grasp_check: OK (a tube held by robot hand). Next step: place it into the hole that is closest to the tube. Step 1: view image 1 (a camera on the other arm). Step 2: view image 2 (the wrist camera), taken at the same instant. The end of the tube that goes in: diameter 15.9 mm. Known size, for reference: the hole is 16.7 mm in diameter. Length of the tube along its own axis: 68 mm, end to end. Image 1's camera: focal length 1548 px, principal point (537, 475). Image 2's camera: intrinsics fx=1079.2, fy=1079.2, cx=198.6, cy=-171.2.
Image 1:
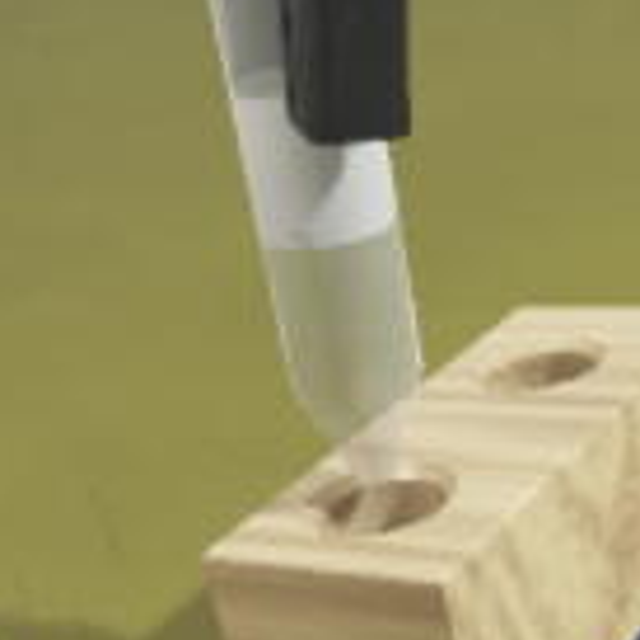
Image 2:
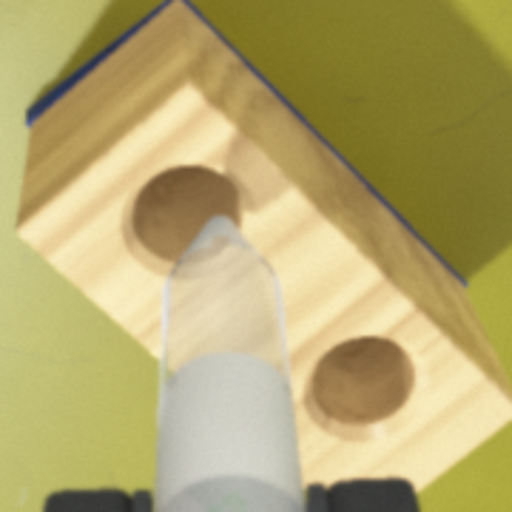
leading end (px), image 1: (376, 480)
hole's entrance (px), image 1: (378, 498)
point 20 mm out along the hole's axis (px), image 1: (340, 345)
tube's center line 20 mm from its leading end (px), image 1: (348, 332)
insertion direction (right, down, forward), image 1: [0.18, 0.89, 0.41]
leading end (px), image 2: (220, 227)
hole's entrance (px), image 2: (188, 221)
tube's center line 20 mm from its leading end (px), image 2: (223, 325)
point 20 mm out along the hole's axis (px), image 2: (198, 313)
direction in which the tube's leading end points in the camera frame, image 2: [0.00, -0.28, 0.96]
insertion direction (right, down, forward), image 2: [-0.07, -0.24, 0.97]
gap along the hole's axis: 0 mm
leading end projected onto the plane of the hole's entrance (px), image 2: (219, 226)
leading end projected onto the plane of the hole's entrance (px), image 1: (377, 483)
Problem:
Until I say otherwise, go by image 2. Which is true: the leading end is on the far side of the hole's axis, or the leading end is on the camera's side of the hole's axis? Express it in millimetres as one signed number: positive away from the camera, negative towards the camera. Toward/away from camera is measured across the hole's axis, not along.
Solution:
+2
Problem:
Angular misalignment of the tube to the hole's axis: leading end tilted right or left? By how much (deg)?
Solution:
4° right
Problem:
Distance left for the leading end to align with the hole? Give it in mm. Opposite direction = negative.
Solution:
+4
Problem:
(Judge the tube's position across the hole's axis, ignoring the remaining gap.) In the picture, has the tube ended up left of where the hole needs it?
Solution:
No
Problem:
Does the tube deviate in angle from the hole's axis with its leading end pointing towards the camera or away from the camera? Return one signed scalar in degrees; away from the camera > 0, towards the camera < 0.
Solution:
-2
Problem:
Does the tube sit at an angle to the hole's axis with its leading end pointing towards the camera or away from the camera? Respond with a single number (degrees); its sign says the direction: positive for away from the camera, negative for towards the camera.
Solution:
-2
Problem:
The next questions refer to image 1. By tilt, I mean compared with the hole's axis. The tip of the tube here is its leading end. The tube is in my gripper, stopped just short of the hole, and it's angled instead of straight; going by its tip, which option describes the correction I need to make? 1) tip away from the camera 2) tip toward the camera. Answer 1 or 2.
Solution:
2
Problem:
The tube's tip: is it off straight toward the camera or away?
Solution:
Away, by 4°.
